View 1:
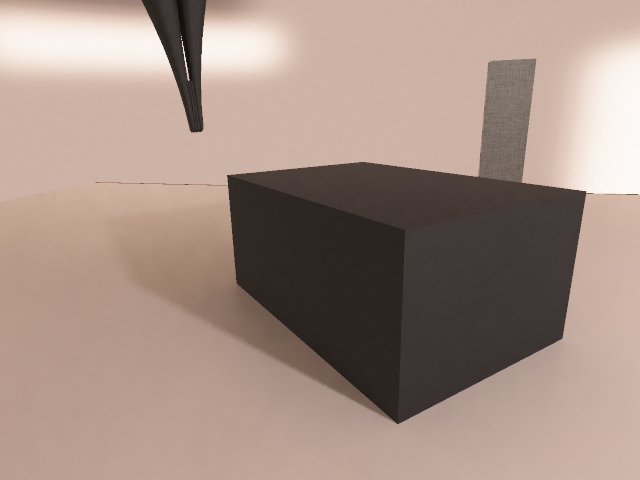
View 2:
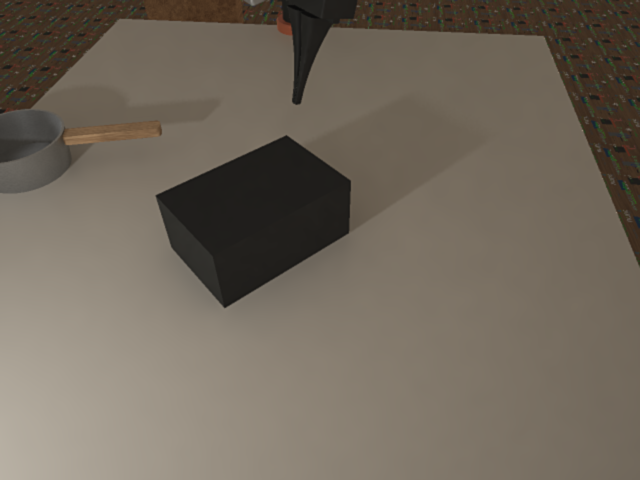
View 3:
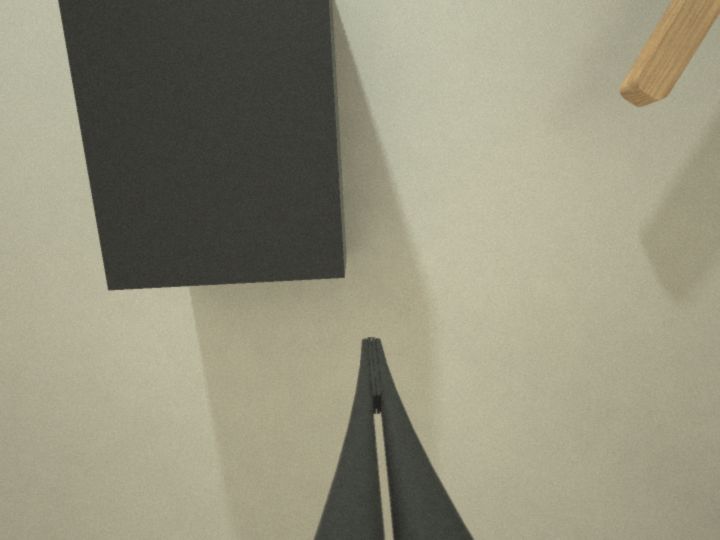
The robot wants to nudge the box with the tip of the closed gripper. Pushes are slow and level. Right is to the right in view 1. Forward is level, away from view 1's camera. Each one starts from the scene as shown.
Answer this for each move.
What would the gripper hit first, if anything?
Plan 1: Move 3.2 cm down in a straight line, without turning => Nothing
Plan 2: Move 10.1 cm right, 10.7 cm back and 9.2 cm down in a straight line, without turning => The box
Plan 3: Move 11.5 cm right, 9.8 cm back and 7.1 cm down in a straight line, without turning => The box
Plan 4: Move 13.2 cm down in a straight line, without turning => The table
